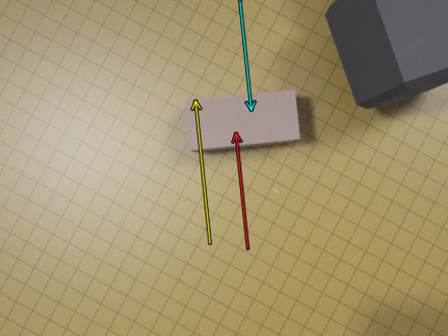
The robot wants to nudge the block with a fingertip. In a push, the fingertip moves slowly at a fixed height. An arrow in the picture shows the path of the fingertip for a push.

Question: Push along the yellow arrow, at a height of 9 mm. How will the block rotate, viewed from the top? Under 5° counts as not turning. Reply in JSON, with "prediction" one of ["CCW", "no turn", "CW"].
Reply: {"prediction": "CW"}
